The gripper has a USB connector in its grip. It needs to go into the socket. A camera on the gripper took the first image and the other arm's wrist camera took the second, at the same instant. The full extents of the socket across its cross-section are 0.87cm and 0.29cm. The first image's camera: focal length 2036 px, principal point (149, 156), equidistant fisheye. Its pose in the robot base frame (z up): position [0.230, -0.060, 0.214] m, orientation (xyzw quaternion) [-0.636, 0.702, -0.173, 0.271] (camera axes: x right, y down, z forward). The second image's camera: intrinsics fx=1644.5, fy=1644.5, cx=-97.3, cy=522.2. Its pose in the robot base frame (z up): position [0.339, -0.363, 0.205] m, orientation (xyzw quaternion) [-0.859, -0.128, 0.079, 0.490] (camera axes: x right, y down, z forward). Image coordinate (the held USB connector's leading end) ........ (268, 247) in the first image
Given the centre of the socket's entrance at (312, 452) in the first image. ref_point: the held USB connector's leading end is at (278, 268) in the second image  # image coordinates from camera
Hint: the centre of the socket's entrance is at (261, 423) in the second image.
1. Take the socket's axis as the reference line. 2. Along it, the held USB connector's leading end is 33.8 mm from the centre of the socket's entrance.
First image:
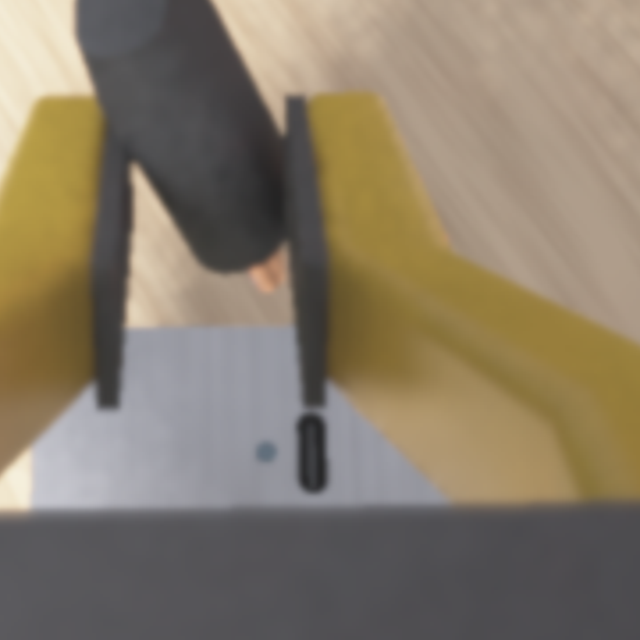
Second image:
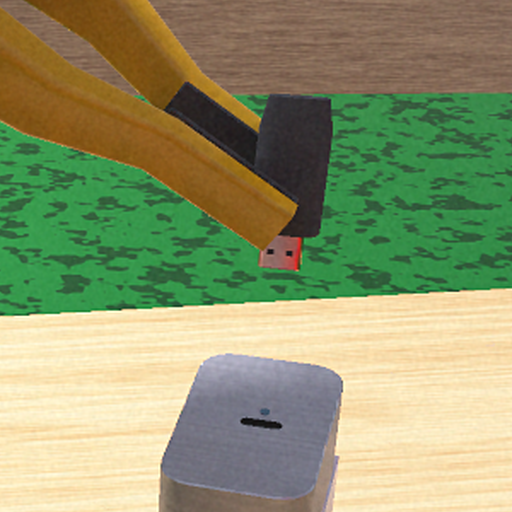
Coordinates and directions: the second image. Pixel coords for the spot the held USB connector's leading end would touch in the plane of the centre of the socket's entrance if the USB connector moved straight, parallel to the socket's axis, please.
(265, 411)
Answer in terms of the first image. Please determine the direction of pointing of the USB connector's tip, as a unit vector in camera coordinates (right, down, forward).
[0.34, 0.55, 0.76]
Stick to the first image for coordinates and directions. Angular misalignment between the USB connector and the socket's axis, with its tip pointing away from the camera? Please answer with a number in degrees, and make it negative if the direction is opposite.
2.1
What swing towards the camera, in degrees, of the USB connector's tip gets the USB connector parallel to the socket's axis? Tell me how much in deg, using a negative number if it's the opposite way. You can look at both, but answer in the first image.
2.1
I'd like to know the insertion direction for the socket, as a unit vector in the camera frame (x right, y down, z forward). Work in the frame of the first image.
[0.03, 0.59, 0.80]
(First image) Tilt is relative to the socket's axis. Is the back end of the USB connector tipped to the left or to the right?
left
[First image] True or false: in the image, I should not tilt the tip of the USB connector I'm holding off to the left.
False
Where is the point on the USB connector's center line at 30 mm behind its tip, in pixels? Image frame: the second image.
(297, 112)
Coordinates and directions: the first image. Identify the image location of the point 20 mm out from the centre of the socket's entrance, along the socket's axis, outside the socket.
(321, 339)
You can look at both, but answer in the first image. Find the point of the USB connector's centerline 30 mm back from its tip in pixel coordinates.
(134, 13)
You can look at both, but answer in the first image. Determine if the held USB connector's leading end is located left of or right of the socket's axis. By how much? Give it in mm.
Left, 4.6 mm
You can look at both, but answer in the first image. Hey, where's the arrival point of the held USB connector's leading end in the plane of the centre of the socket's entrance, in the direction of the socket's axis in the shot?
(261, 453)
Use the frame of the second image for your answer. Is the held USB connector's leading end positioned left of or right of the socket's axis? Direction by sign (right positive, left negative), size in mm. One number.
0.6
